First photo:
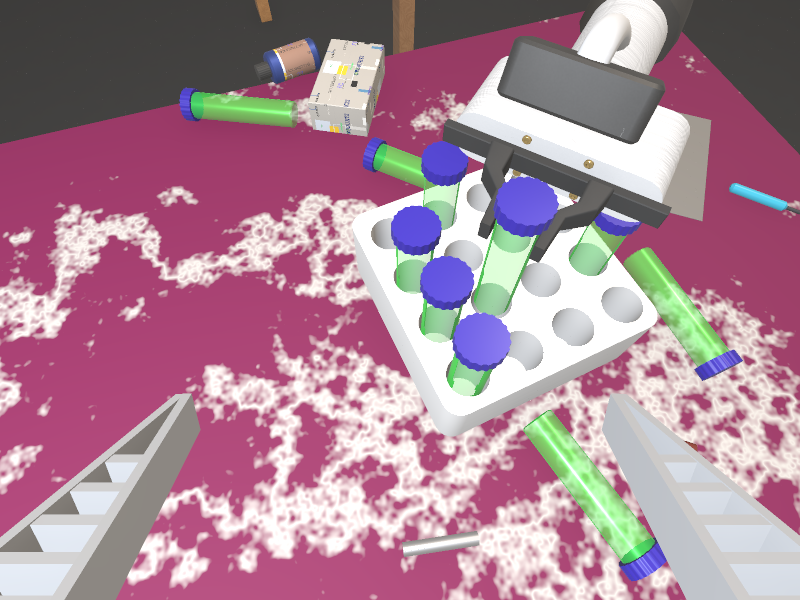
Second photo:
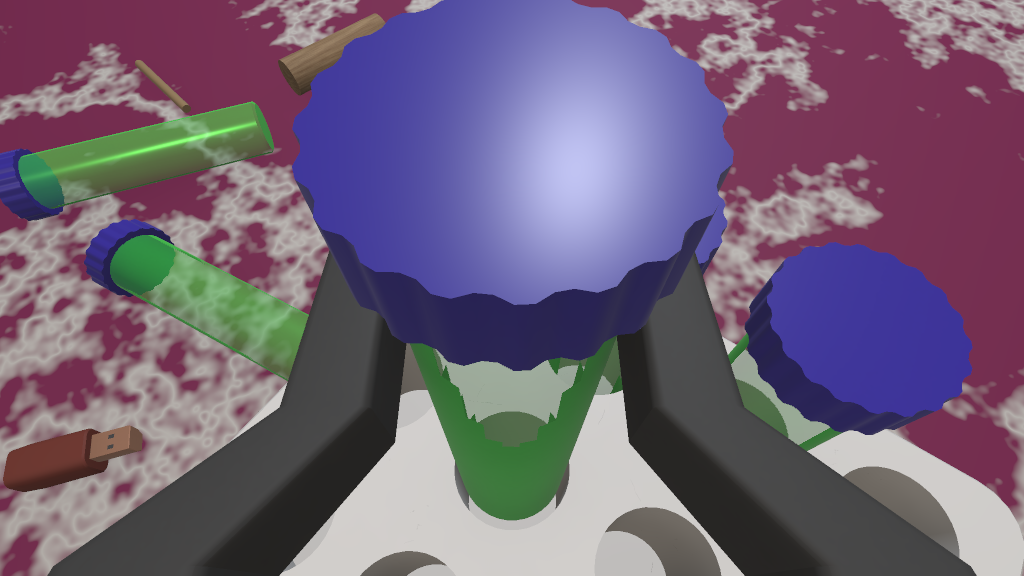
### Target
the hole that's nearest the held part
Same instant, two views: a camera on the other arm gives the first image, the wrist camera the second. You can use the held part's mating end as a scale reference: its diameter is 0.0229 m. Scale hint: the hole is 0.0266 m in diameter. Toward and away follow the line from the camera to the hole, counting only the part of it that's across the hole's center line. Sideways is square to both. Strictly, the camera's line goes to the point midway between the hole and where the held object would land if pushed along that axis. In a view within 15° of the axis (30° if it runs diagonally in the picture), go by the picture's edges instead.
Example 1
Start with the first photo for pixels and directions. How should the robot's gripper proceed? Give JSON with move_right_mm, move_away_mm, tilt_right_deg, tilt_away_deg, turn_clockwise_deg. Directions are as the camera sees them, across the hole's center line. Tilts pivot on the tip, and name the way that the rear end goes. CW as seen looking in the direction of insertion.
{"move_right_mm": 0.0, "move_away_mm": 0.0, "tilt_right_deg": 0, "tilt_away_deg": 0, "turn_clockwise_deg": 0}

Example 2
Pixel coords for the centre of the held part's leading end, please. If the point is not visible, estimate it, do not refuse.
[491, 300]

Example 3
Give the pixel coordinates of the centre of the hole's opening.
[491, 300]

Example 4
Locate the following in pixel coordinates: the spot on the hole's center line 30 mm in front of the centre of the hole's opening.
[499, 277]

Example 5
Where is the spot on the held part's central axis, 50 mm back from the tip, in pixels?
[506, 259]

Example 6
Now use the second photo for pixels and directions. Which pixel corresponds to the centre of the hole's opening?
[512, 467]

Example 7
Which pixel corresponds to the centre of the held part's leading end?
[512, 467]

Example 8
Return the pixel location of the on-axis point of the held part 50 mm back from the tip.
[512, 391]

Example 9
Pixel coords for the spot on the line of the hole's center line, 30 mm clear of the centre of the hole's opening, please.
[511, 431]

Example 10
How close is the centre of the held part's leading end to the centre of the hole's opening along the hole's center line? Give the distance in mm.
0.2 mm

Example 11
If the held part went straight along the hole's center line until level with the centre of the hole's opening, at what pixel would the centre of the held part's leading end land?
[512, 467]

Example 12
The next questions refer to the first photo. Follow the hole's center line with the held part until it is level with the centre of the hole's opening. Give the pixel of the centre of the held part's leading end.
[491, 300]

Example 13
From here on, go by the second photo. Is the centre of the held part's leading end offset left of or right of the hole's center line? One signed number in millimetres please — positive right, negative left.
0.0
